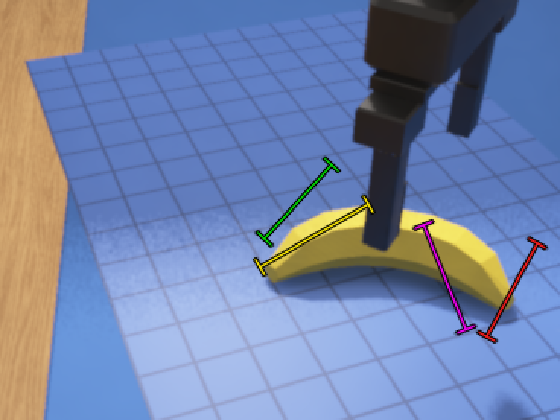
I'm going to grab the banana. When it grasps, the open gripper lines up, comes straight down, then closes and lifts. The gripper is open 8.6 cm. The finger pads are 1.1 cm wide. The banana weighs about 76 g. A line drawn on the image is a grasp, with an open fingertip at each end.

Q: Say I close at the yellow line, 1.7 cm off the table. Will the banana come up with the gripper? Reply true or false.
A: false
